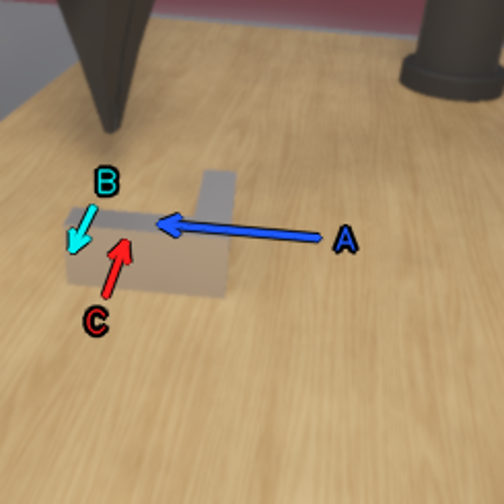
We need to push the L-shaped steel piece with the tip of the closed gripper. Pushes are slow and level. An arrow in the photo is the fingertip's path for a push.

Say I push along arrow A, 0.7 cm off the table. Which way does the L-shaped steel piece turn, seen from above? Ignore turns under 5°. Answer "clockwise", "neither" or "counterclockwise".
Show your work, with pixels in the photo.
The push goes from (317, 238) to (161, 224).
In the photo, it goes mostly left.
The center of mass is at (177, 239). Projected to the push's height, it's at (177, 254).
The push's line passes above the center of mass.
Pushing left, above the center of mass, turns it counterclockwise.
Answer: counterclockwise
